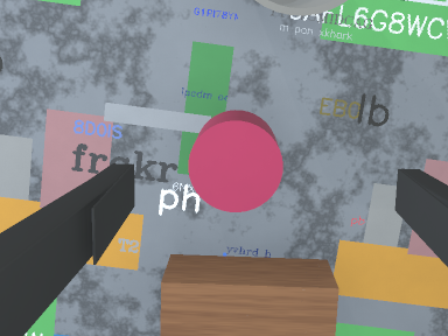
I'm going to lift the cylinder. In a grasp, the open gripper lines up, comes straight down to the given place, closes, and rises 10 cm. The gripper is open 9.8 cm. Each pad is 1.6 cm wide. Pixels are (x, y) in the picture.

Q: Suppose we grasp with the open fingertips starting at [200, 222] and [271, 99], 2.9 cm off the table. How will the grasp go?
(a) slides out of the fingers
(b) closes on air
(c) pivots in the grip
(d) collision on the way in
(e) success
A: e
